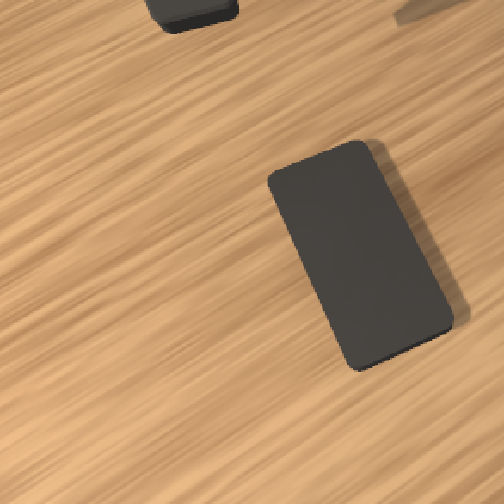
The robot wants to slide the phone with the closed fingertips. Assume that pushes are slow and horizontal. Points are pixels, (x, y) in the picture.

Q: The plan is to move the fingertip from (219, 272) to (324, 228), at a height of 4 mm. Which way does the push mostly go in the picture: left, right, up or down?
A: right

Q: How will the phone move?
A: It slides, and turns clockwise by about 15° (seen from above).
